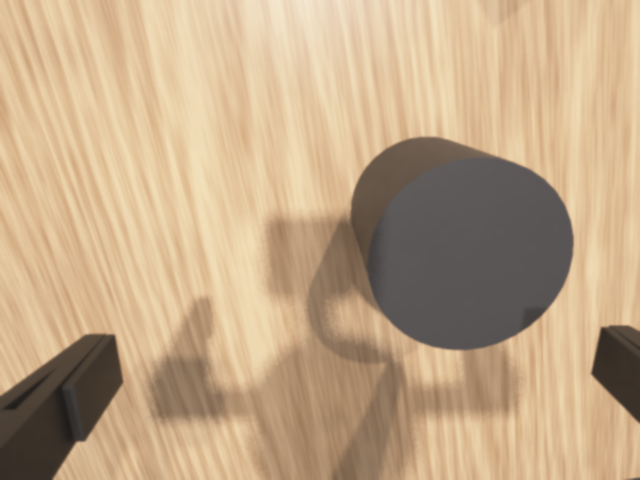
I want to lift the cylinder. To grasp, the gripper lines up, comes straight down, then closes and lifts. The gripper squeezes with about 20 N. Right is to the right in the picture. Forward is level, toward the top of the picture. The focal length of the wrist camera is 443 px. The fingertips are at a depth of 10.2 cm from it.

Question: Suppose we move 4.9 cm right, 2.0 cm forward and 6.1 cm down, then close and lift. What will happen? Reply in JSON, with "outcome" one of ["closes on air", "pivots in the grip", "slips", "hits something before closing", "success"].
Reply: {"outcome": "success"}

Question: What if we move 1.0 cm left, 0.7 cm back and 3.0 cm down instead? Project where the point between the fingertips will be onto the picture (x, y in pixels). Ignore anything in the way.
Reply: (315, 317)

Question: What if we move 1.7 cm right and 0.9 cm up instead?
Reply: (444, 378)
